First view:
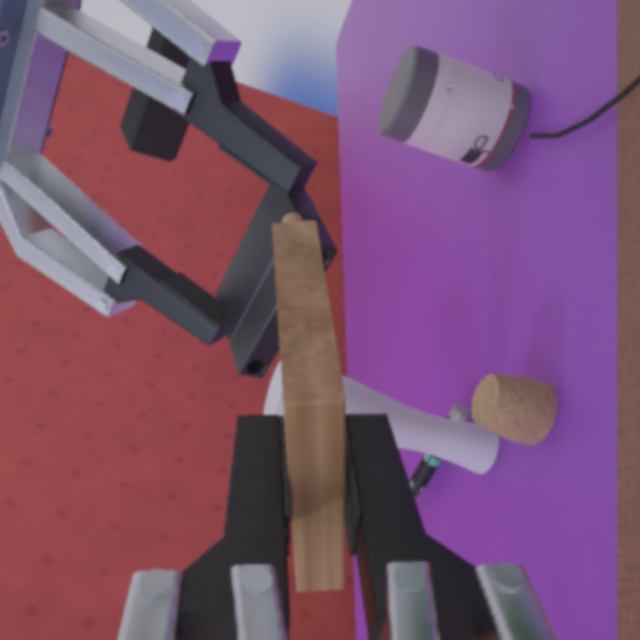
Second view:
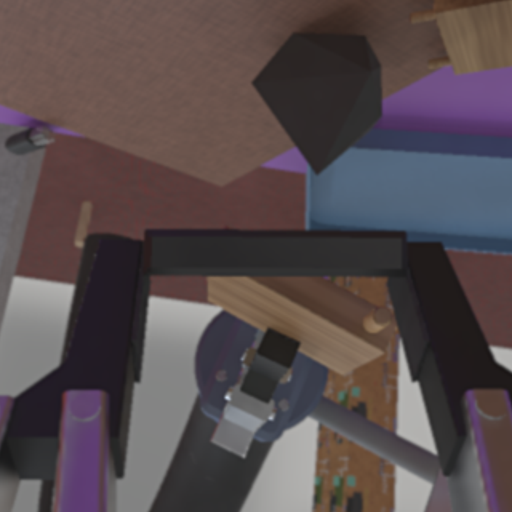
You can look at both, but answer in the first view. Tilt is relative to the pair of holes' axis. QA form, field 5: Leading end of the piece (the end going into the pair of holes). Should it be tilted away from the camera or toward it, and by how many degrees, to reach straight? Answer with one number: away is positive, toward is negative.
-9°
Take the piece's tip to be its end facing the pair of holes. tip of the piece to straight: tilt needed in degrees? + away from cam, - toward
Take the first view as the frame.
-9°
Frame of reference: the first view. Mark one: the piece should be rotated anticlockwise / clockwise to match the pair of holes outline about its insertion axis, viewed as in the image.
clockwise
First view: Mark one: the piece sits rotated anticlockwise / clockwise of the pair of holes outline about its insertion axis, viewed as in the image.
anticlockwise
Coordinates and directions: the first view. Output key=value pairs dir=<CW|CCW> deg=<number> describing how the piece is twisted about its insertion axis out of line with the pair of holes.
dir=CCW deg=29
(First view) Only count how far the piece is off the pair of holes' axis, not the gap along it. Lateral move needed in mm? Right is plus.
-5 mm
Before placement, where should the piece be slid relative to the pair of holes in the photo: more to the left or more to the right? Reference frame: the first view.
It should be slid more to the left.
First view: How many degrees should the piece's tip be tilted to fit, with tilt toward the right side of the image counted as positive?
-9°
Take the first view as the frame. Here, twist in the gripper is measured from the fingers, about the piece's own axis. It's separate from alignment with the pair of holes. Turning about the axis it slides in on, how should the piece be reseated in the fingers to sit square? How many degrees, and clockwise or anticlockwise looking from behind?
4 degrees clockwise
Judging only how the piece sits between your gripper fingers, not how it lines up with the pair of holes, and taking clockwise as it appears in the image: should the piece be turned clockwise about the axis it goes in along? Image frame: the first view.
Yes
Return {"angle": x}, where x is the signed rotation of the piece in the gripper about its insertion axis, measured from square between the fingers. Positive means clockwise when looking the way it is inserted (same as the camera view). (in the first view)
{"angle": -4}
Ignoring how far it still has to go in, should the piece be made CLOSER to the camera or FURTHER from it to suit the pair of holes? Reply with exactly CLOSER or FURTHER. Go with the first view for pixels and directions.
FURTHER
